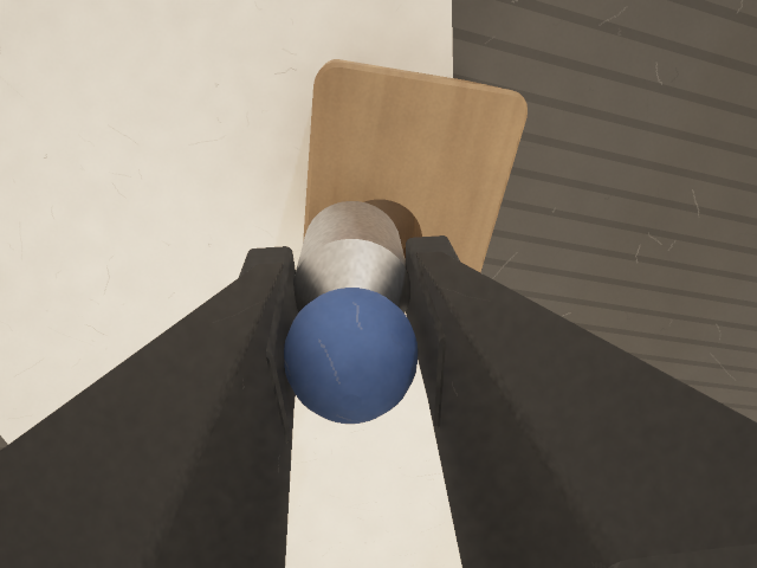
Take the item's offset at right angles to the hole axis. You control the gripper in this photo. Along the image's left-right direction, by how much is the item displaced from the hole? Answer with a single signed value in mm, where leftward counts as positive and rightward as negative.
+6.5 mm
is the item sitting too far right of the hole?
no
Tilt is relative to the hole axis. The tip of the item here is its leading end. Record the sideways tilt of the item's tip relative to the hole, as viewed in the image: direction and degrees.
Right, 2°
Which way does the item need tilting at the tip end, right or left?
Left
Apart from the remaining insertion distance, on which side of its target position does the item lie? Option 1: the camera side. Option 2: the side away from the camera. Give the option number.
1
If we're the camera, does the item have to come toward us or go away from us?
away from us
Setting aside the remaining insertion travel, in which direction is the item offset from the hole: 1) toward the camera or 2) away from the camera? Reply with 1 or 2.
1
